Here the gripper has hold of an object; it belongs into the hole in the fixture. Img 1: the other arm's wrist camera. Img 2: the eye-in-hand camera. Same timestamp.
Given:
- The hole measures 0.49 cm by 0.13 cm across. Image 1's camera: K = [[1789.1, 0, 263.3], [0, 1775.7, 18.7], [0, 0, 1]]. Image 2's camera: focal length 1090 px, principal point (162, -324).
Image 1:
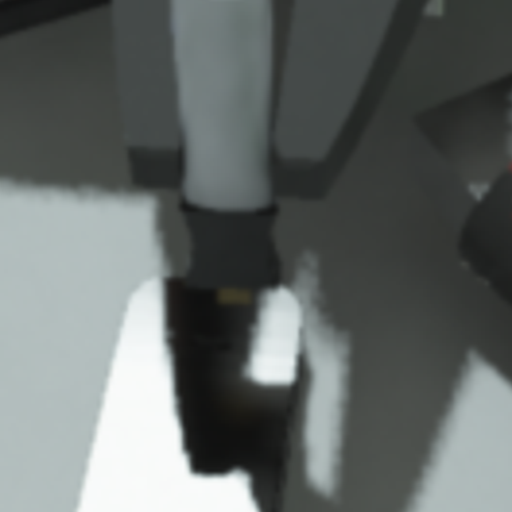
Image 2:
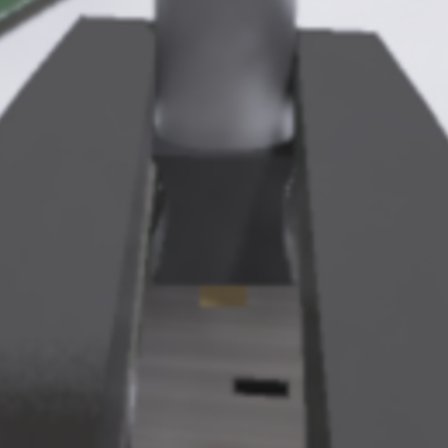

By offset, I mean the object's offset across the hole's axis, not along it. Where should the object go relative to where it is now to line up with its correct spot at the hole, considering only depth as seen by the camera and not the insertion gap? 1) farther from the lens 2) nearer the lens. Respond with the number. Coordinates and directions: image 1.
1

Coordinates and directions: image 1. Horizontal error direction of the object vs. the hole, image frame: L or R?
R

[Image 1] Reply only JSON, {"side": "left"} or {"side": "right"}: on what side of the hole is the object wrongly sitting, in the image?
{"side": "right"}

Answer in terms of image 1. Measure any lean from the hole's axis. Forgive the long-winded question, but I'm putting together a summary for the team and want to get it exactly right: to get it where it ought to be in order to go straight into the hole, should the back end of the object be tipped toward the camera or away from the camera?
Toward

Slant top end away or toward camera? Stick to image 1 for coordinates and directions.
toward
